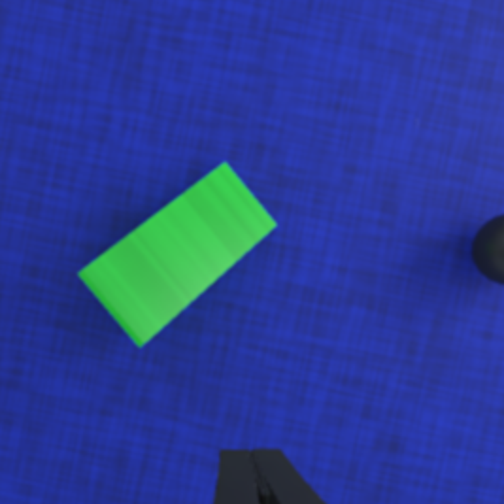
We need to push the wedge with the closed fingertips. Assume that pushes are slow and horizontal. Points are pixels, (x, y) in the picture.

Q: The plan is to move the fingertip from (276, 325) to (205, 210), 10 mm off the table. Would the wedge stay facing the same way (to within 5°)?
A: No.
